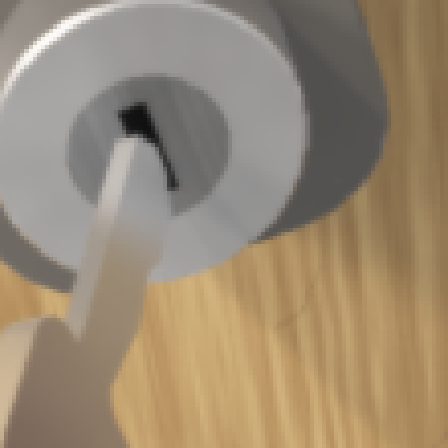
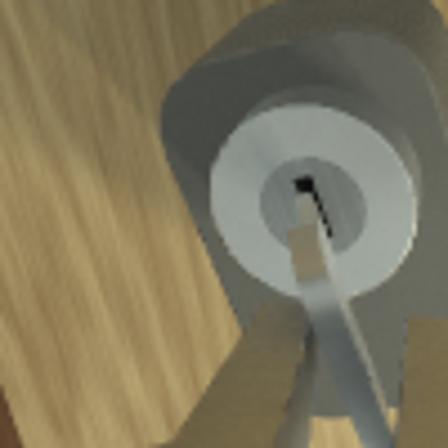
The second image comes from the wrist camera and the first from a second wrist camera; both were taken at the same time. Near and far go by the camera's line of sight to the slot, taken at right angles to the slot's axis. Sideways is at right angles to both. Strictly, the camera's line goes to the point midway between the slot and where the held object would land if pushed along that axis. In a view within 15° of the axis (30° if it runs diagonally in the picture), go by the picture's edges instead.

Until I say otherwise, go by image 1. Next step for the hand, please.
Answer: Swing the held key's back end 14 deg right and 3 deg toward the camera, pivoting on its tip. Then guide it straight in.
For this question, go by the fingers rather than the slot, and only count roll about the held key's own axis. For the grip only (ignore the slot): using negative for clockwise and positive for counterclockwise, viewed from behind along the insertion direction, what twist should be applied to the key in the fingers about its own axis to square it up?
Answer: -23°
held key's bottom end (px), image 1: [149, 160]
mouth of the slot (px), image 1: [148, 150]
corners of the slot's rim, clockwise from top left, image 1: [116, 111], [144, 101], [179, 187], [152, 197]
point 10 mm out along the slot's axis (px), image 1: [157, 208]
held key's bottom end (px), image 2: [311, 213]
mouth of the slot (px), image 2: [313, 208]
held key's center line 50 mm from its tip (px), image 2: [350, 367]
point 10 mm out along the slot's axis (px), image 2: [301, 235]
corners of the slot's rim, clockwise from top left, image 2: [292, 179], [310, 174], [333, 237], [316, 241]
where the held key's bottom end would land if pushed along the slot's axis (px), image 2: [313, 208]
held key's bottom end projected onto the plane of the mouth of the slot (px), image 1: [148, 150]
